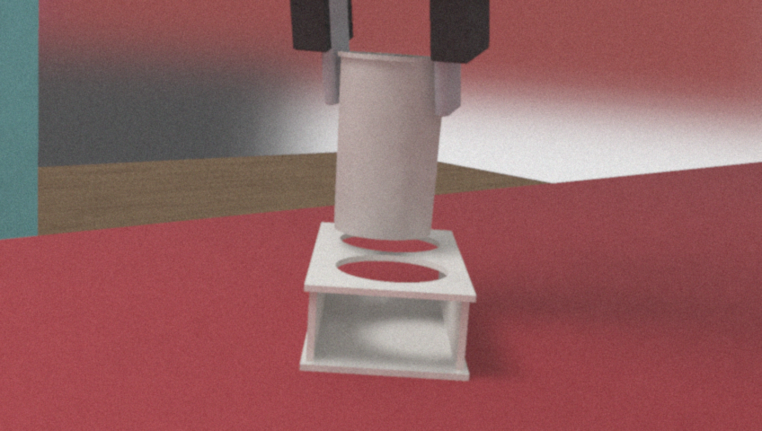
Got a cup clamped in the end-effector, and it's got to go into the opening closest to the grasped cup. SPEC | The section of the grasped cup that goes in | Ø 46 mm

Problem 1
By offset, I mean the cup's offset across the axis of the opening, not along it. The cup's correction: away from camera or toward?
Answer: Away from the camera.

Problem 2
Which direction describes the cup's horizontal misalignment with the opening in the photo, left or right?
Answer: Left

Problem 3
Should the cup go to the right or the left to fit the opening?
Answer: It should go to the right.

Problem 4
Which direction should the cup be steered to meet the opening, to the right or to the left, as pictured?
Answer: It should be steered to the right.
